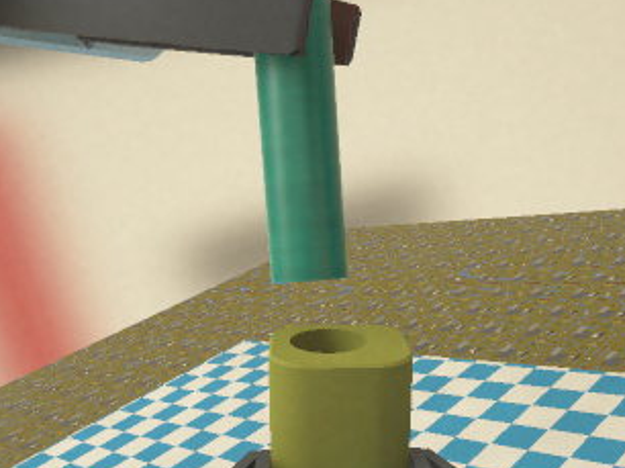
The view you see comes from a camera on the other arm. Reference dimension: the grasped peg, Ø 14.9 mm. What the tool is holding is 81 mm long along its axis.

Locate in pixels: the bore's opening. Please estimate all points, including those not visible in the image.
(328, 340)
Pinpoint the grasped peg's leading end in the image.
(309, 279)
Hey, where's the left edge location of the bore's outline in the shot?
(289, 340)
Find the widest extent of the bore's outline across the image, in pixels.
78
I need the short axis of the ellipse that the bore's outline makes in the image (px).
24
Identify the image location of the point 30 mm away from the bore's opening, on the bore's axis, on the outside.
(328, 186)
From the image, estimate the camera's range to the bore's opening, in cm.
14.8 cm
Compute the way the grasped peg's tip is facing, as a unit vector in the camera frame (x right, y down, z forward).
[0.07, 0.99, 0.11]
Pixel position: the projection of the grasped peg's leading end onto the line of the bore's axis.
(328, 281)
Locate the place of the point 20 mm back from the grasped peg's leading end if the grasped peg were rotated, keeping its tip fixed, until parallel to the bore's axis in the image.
(309, 175)
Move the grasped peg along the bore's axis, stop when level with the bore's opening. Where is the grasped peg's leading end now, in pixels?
(310, 337)
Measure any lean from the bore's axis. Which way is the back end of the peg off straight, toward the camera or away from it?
Away from the camera, by 11.1°.
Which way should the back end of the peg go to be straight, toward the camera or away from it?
Toward the camera, by 11.1°.
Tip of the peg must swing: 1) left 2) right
1
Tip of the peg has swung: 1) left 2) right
2
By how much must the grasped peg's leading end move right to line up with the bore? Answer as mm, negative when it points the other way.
3.7
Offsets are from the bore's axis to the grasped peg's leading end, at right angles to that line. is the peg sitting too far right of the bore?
no
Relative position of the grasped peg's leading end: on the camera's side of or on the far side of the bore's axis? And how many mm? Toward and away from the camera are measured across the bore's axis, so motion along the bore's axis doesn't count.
1.8 mm to the far side
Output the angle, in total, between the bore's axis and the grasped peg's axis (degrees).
11.8
